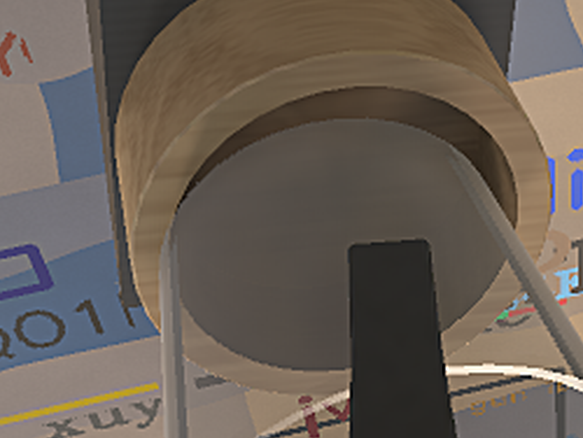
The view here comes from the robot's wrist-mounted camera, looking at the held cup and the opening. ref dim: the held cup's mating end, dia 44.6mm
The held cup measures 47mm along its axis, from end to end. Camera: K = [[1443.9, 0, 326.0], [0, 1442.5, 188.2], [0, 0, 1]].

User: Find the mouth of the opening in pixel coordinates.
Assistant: [346, 238]
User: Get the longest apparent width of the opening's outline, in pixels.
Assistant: 356 px
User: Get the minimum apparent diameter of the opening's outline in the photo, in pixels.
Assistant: 274 px
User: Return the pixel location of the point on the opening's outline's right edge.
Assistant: [515, 183]
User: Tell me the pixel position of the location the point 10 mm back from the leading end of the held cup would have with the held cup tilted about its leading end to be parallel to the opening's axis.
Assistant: [345, 305]
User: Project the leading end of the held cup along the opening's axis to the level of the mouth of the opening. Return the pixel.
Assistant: [325, 242]
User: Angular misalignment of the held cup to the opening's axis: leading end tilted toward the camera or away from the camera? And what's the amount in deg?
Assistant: Toward, 4°
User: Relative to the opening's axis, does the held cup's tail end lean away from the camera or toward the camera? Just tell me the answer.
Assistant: Away
